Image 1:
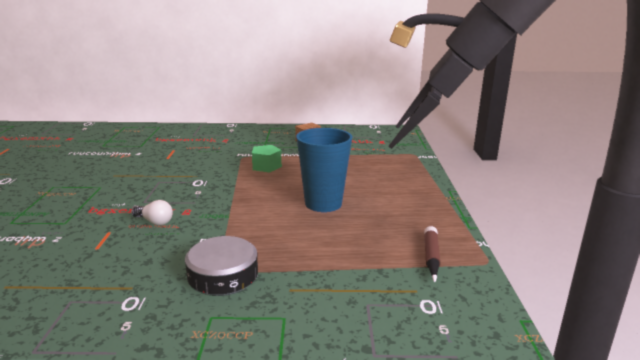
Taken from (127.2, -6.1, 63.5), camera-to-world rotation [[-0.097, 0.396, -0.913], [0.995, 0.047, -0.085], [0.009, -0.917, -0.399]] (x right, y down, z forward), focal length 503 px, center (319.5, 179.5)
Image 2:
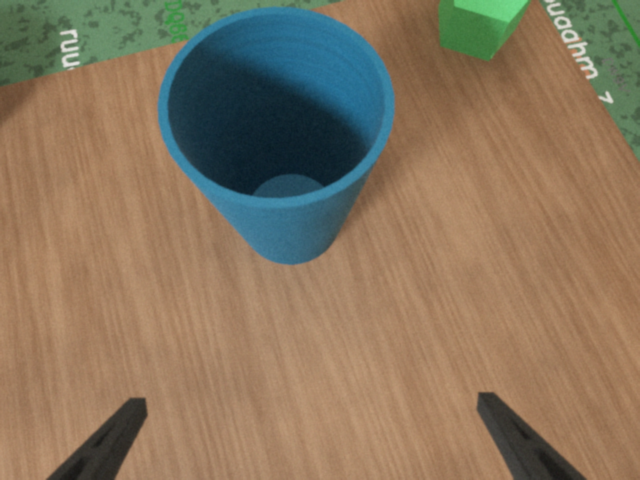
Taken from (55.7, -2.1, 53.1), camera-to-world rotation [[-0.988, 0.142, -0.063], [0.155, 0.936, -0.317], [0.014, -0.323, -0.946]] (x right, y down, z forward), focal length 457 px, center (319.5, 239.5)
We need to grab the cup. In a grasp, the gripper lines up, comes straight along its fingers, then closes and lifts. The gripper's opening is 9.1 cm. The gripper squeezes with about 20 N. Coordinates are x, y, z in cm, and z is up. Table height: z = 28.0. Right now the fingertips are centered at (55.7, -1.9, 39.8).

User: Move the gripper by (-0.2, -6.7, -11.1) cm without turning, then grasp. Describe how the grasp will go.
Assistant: The fingers miss it, and close on air.

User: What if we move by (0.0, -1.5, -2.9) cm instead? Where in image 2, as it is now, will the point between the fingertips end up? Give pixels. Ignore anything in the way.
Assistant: (306, 357)
